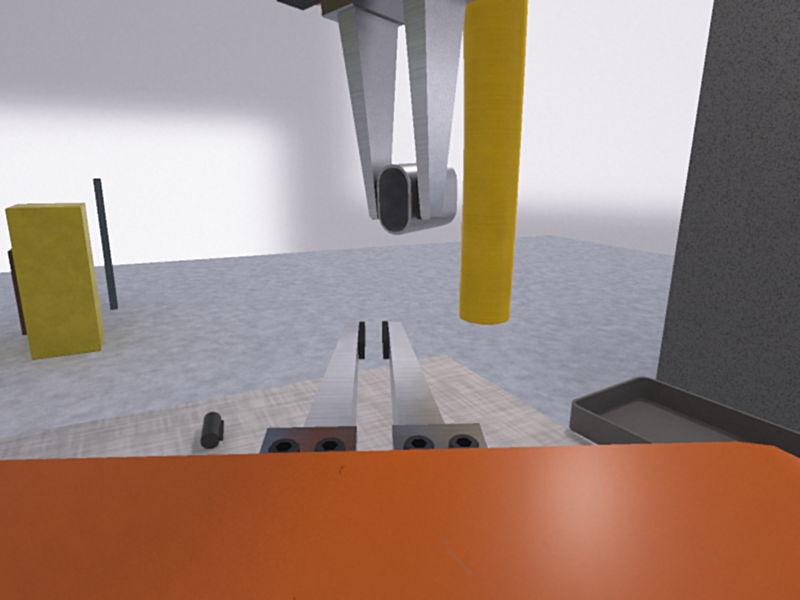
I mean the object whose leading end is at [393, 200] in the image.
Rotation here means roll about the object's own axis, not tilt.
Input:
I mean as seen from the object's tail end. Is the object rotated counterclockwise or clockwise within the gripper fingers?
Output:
counterclockwise
